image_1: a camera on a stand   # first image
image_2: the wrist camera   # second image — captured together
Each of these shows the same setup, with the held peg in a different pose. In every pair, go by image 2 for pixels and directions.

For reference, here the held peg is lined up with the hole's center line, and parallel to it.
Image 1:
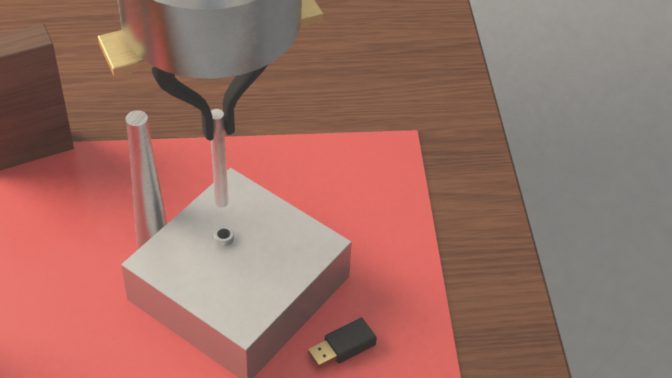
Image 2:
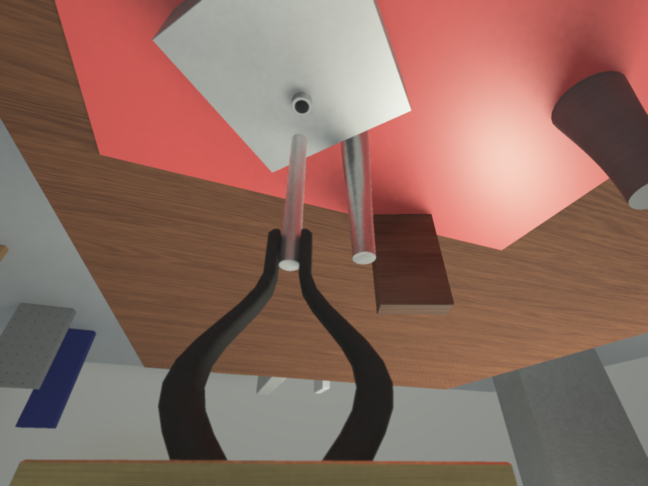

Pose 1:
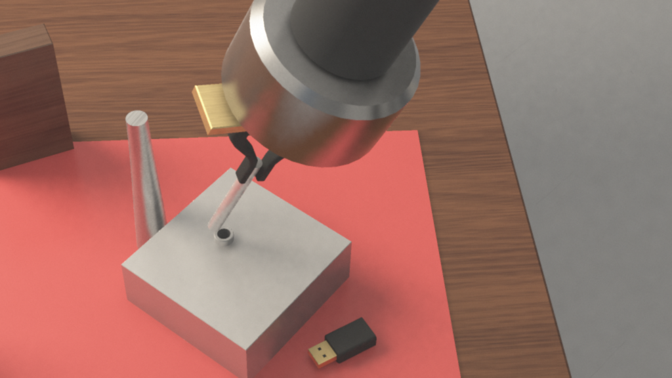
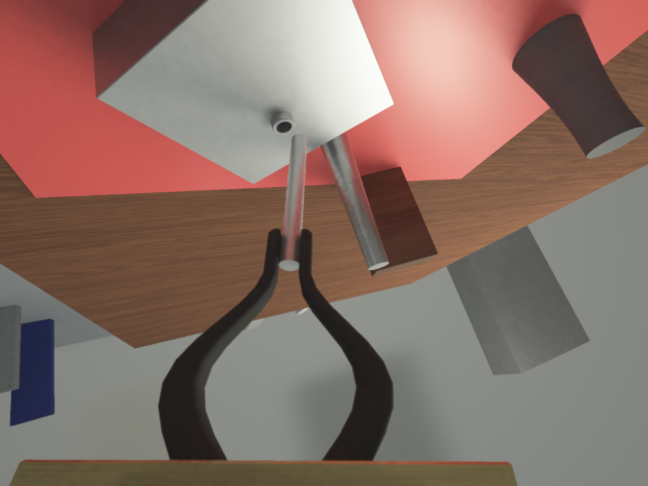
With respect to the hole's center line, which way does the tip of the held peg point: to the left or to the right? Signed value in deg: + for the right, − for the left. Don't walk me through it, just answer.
14
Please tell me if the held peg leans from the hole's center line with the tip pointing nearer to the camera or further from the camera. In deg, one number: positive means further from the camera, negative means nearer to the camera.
18
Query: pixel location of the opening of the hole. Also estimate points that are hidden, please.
[284, 127]
